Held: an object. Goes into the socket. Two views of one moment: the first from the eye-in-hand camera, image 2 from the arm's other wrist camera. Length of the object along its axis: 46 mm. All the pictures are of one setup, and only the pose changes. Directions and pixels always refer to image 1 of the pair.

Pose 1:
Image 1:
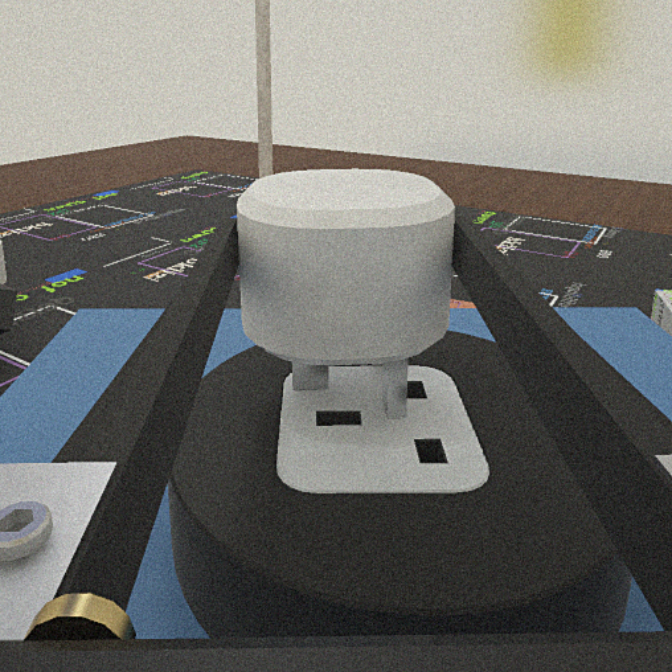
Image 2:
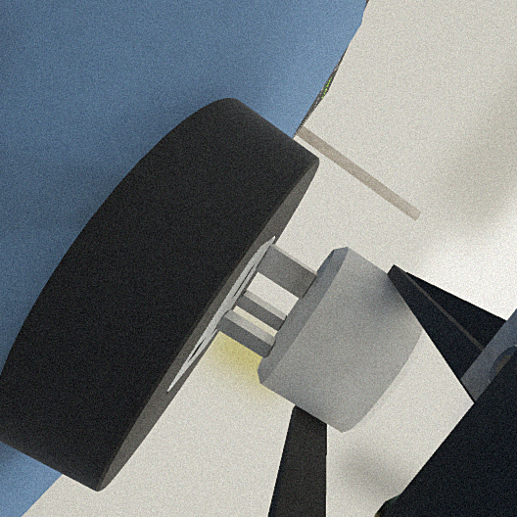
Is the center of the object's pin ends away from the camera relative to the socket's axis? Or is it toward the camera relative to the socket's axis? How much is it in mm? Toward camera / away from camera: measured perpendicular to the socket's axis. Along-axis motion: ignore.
away, 12.0 mm

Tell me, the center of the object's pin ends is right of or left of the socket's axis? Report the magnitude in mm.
left, 6.9 mm

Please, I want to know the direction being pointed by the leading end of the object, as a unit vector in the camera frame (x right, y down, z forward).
[0.01, 0.96, 0.26]

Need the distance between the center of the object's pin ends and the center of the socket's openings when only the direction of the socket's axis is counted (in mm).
0.3 mm

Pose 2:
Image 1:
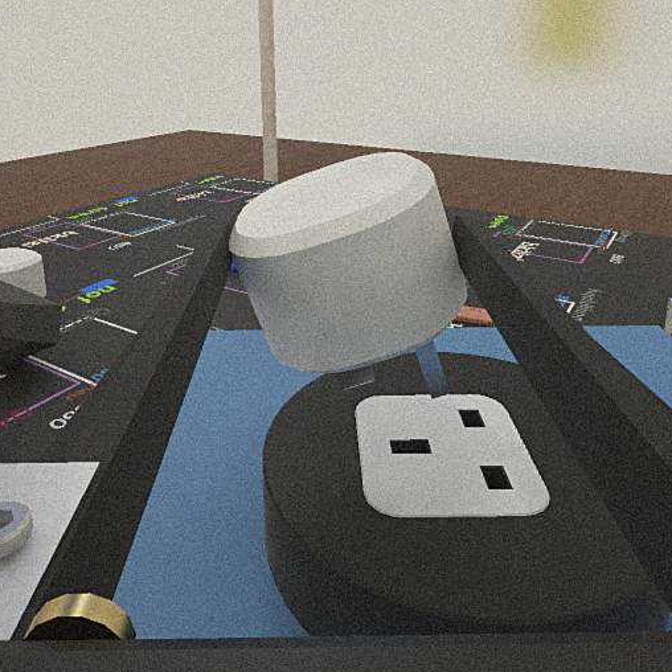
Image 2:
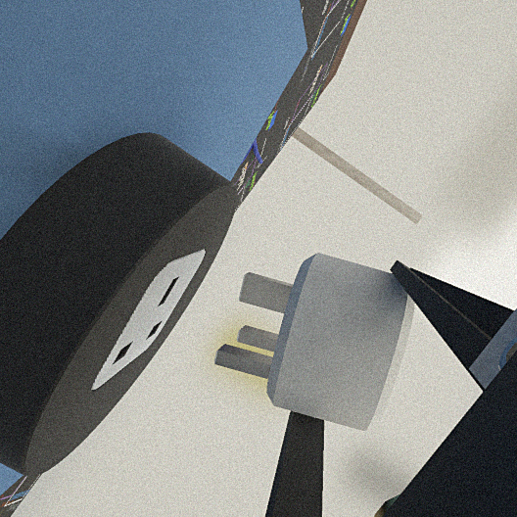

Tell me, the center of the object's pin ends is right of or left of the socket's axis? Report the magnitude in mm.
left, 12.7 mm

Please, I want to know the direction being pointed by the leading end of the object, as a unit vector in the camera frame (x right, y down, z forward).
[0.32, 0.89, 0.32]

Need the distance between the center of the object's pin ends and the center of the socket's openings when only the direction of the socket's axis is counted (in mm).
18.5 mm

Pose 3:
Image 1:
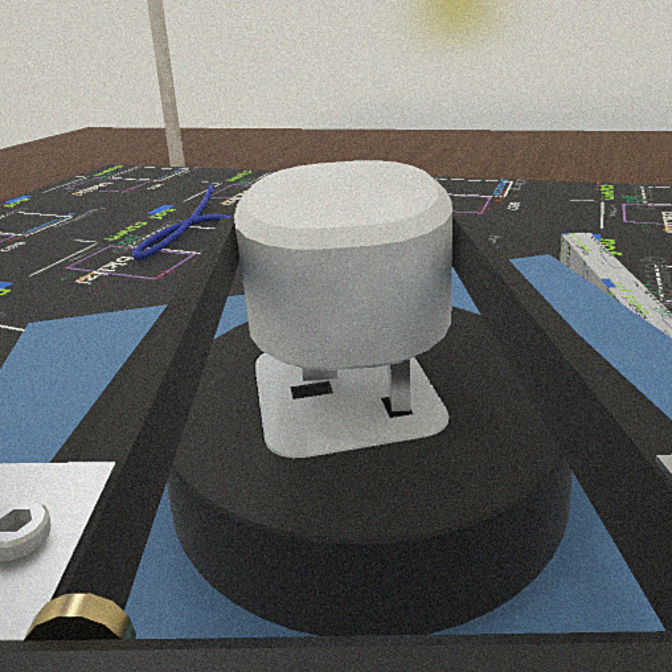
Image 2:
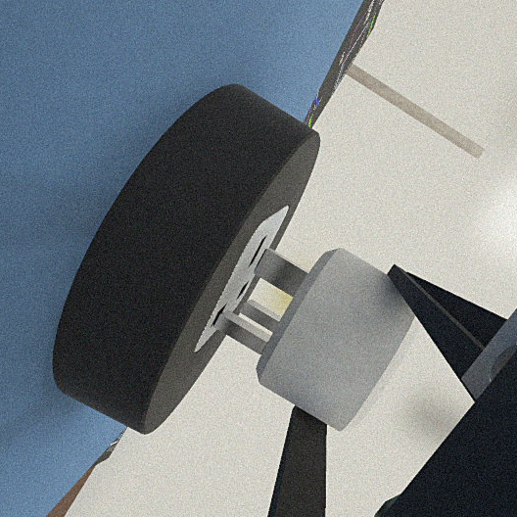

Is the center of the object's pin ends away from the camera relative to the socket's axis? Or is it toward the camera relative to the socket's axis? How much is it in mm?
away, 2.0 mm

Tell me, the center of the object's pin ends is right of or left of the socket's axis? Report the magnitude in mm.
right, 2.2 mm

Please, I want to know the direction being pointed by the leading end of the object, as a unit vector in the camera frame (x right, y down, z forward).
[0.07, 0.92, 0.39]

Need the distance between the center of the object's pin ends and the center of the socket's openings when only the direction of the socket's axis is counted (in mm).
1.5 mm
